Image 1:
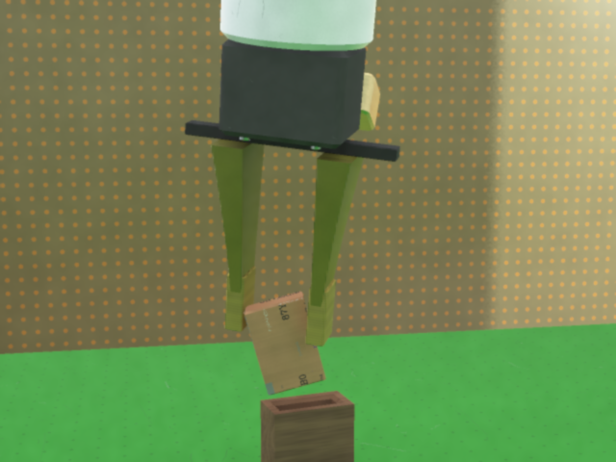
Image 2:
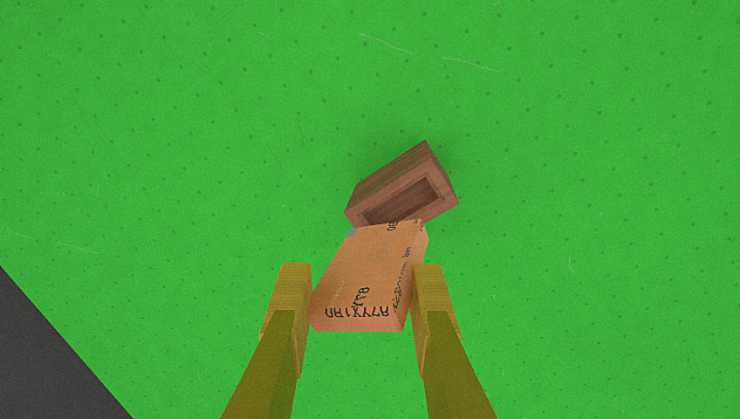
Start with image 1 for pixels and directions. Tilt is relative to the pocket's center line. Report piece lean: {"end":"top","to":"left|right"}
{"end":"top","to":"left"}
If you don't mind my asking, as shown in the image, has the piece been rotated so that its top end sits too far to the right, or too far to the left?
Its top end sits 15° too far to the left.
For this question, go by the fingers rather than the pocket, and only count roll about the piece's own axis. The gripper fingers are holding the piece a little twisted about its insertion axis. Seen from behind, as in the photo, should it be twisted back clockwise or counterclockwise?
Clockwise
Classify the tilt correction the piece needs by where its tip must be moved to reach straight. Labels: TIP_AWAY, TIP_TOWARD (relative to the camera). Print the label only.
TIP_TOWARD
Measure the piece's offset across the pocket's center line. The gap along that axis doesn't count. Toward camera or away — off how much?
5.1 mm toward the camera.
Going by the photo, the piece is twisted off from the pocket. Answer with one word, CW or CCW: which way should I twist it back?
CCW
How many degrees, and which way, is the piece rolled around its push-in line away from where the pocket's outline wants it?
16° clockwise.
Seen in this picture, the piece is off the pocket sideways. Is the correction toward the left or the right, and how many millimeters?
Toward the right, 5.4 mm
